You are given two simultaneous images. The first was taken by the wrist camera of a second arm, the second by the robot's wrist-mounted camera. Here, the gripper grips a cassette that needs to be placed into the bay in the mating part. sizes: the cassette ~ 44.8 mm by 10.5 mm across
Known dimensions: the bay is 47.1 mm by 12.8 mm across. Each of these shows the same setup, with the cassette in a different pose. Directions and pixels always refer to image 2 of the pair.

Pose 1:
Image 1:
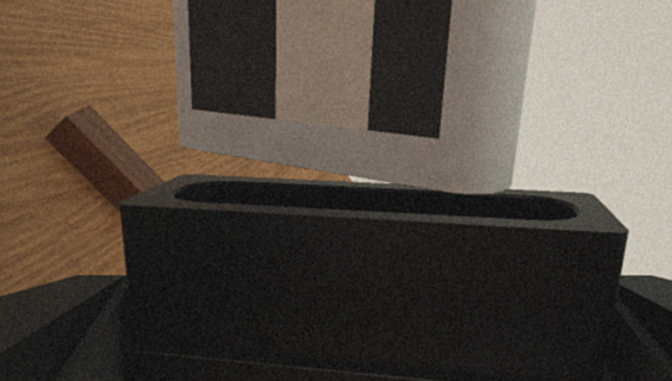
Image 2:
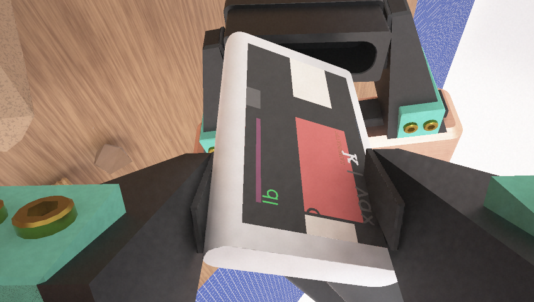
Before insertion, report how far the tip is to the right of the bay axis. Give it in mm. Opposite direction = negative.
-5.1

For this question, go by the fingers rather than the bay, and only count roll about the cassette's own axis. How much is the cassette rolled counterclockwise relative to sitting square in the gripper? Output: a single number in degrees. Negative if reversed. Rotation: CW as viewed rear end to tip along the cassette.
-25

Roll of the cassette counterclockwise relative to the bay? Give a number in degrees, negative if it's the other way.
-25

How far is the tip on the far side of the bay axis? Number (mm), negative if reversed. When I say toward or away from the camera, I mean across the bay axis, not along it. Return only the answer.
-1.7
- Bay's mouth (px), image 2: [306, 60]
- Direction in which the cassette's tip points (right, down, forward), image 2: [-0.03, -0.78, 0.63]

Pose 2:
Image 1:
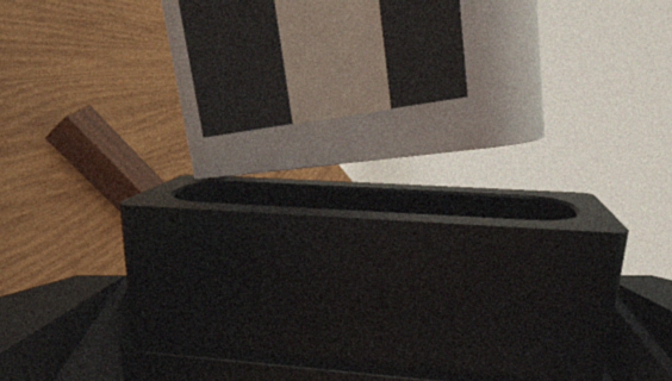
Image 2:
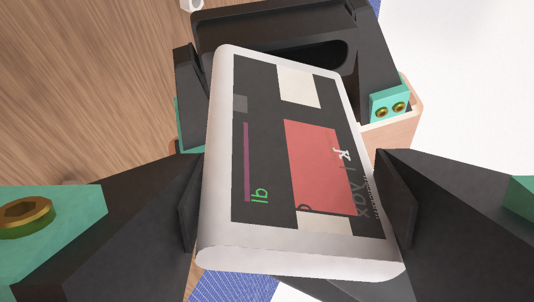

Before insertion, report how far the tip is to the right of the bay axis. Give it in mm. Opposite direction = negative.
-2.2

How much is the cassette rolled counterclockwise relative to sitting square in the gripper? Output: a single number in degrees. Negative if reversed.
-20

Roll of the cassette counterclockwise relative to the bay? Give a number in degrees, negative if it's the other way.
-21

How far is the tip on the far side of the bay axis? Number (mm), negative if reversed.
-1.6
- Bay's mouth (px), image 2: [283, 65]
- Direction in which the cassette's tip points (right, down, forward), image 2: [-0.07, -0.73, 0.68]

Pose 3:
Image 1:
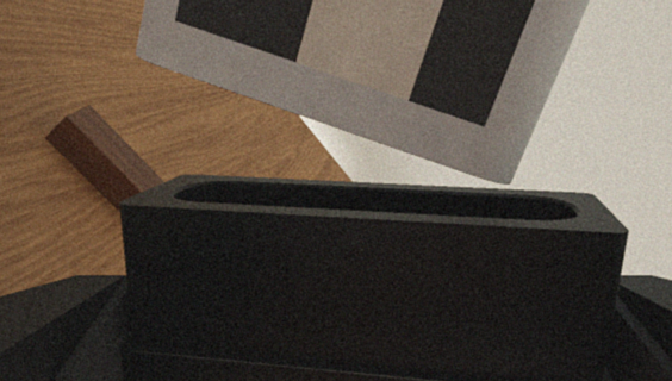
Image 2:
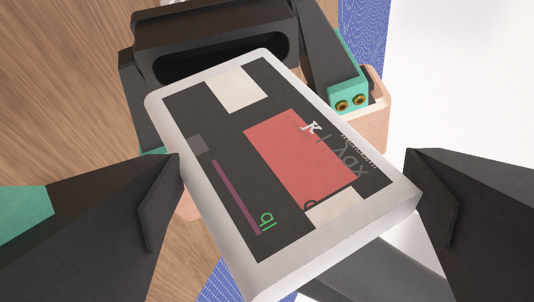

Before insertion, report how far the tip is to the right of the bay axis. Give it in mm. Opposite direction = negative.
-5.3

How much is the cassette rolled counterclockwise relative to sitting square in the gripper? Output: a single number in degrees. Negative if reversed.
4

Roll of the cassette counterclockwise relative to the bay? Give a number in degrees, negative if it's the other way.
-1

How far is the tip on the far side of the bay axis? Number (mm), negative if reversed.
0.9
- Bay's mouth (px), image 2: [222, 60]
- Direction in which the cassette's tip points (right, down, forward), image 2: [-0.51, -0.63, 0.59]

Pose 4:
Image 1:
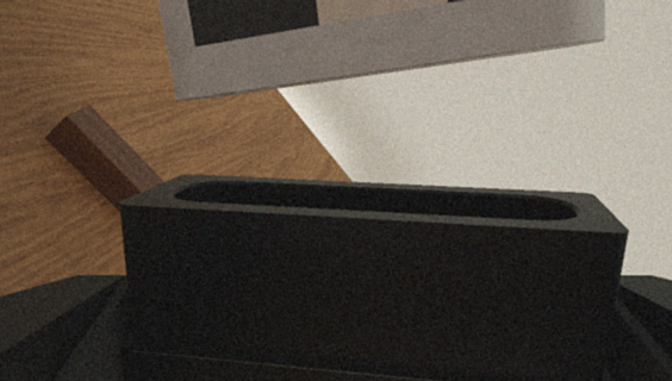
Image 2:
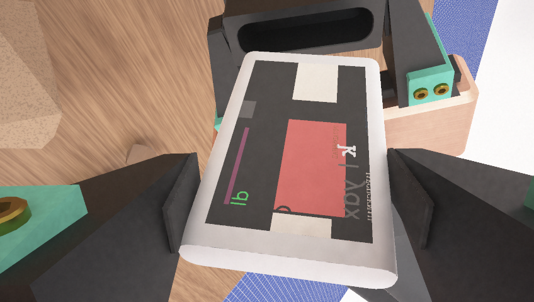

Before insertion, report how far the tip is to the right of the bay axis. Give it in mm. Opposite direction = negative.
0.5

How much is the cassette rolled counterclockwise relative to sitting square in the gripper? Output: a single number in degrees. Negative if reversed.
0

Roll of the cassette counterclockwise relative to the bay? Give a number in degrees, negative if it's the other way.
-7

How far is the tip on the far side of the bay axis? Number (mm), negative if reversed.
4.4
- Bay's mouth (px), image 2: [304, 33]
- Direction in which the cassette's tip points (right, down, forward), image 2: [0.15, -0.75, 0.64]

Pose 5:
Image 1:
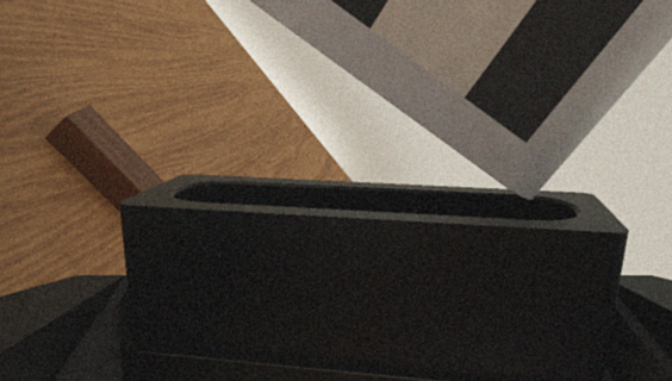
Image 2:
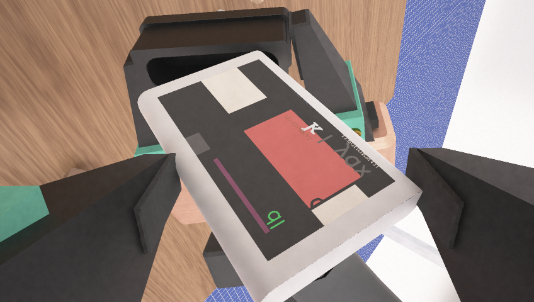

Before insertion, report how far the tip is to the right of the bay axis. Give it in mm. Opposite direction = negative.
-1.1

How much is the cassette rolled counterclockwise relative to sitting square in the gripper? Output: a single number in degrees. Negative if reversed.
-1

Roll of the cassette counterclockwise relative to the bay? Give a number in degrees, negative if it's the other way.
-2

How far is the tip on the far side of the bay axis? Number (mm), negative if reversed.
-3.5
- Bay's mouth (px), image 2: [212, 71]
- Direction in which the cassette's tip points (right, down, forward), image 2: [-0.55, -0.62, 0.56]
